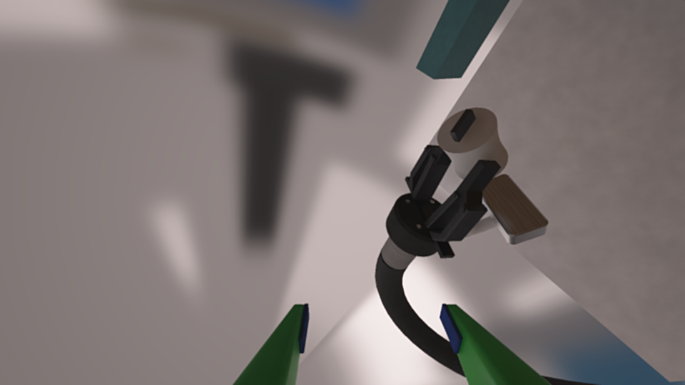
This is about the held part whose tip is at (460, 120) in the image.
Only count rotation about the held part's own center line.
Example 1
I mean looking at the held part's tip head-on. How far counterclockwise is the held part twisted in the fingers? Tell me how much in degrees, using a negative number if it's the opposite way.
32
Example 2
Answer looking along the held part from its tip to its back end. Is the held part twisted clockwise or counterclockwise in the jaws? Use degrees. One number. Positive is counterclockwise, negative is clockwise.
32
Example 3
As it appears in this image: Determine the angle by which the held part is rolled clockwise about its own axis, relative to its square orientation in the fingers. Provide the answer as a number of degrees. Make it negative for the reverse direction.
-32
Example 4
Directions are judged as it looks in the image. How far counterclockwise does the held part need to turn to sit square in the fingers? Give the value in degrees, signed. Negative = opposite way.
-32
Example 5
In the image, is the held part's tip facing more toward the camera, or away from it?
Toward
